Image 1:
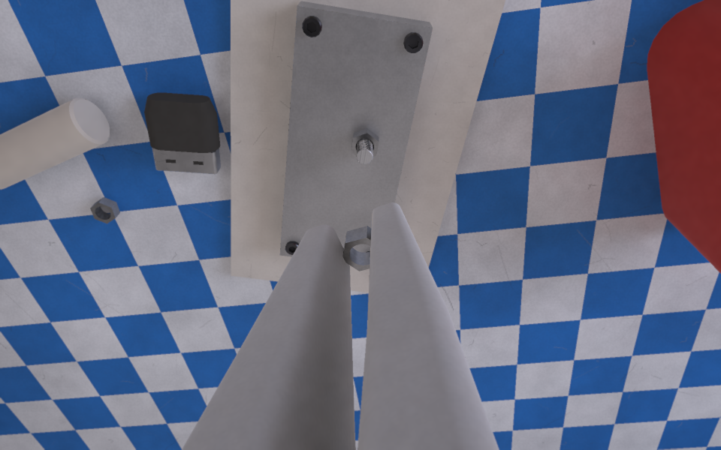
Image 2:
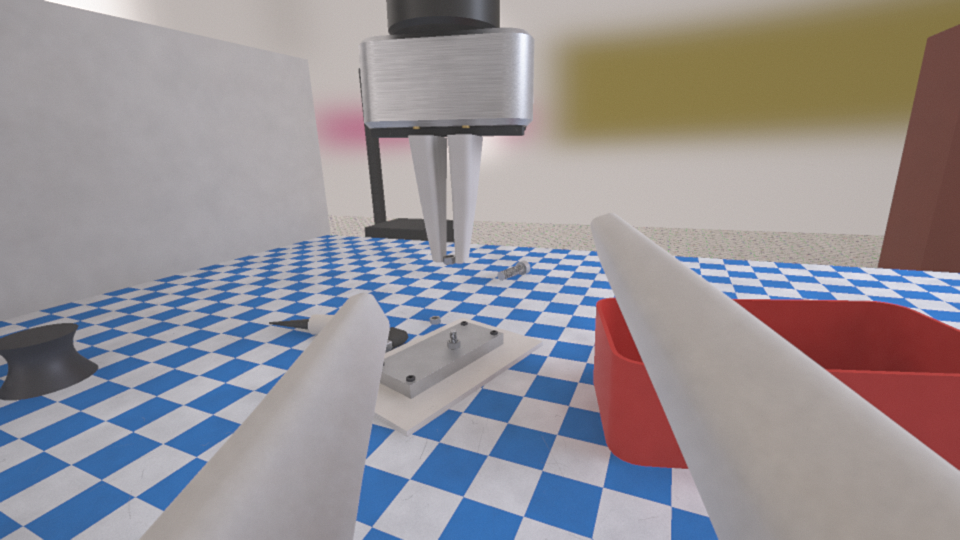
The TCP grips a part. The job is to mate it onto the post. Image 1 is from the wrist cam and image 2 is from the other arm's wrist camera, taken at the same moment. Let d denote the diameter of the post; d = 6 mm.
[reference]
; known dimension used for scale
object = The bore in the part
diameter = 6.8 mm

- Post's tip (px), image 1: (364, 157)
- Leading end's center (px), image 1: (363, 242)
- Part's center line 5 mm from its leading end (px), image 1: (362, 254)
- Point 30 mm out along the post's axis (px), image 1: (363, 199)
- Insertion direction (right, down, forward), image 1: [0.02, -0.55, 0.84]
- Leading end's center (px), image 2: (450, 262)
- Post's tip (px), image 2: (452, 330)
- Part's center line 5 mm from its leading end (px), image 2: (449, 256)
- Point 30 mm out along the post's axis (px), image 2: (450, 294)
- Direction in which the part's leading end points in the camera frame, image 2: [0.09, 0.95, 0.29]
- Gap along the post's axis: 54 mm
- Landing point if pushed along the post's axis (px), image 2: (454, 329)
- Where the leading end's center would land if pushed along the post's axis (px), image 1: (365, 153)
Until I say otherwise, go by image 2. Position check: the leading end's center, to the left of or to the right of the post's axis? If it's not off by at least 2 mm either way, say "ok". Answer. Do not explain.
ok
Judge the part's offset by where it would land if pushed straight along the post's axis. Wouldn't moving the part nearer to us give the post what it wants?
Yes
